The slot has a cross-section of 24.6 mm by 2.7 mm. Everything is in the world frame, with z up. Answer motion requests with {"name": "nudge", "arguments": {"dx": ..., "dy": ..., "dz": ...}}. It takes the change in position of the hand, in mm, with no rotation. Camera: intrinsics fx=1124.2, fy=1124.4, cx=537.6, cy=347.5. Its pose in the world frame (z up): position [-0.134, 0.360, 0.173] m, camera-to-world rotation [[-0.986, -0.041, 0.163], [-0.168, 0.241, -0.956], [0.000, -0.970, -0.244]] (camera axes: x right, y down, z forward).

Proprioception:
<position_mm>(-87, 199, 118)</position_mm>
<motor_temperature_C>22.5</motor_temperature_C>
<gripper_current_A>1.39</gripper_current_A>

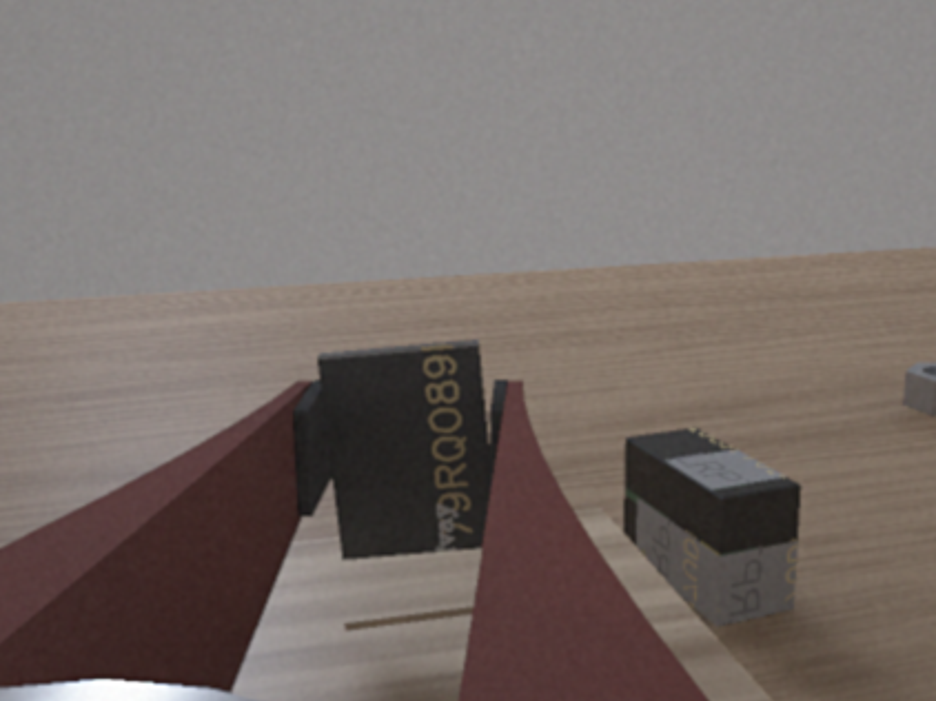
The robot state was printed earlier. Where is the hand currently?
(-87, 199, 118)
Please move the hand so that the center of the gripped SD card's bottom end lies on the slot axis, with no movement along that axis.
{"name": "nudge", "arguments": {"dx": 0, "dy": 0, "dz": 0}}
